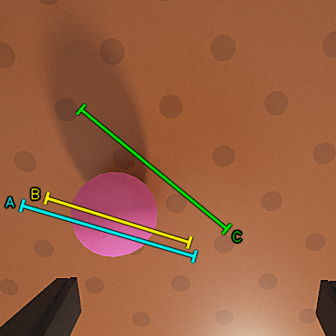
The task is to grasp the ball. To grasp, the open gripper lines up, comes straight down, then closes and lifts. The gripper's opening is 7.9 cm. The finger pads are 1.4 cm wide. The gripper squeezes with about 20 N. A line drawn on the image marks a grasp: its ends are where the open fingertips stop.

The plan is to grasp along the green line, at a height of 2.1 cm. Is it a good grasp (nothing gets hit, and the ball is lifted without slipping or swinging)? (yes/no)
no
